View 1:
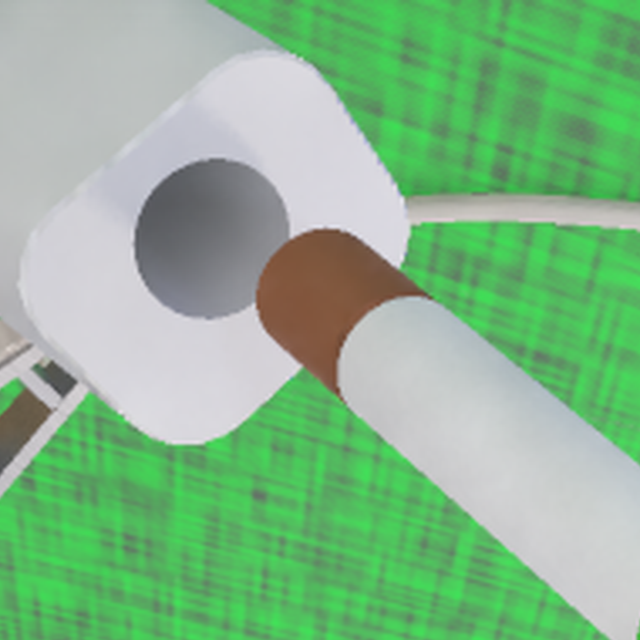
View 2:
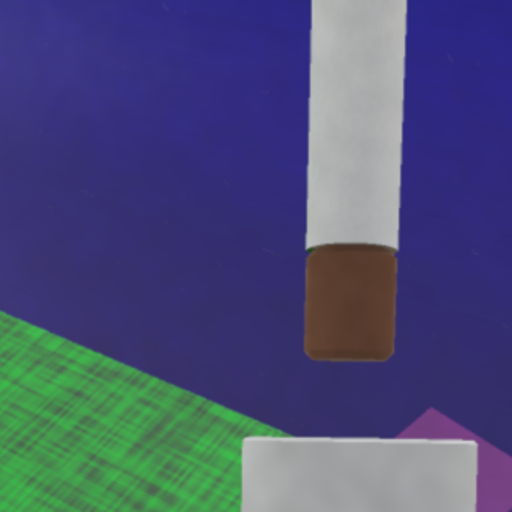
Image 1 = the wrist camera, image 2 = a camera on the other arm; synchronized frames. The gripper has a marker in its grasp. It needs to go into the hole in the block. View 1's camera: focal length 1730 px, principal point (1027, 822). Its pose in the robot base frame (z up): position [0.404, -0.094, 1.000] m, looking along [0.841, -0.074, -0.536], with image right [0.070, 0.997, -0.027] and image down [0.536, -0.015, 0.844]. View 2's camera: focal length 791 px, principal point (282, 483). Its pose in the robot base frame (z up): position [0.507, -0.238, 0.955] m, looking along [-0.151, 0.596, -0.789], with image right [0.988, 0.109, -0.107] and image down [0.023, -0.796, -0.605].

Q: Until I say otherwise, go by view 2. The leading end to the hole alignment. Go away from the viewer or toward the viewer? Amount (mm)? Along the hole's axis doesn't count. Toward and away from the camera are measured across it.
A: Toward, 2.3 mm

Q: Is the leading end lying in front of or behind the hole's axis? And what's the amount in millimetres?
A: Behind, 2.3 mm

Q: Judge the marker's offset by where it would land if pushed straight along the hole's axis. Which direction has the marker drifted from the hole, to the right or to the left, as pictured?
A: It has drifted to the right.

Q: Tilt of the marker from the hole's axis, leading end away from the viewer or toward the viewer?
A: Away

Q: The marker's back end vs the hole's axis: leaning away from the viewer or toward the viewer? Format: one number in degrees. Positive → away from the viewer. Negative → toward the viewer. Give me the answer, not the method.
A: -4

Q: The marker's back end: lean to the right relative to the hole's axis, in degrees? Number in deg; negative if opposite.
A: 1
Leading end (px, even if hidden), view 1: (314, 287)
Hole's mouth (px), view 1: (214, 240)
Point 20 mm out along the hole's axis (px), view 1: (352, 337)
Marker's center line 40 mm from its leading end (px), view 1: (597, 527)
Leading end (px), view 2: (348, 360)
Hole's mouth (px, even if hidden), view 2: (333, 439)
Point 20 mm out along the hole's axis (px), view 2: (336, 277)
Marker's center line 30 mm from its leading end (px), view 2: (355, 112)
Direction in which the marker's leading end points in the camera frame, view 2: [-0.02, 0.99, 0.12]
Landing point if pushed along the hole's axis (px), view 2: (347, 439)
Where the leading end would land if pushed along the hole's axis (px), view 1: (246, 240)
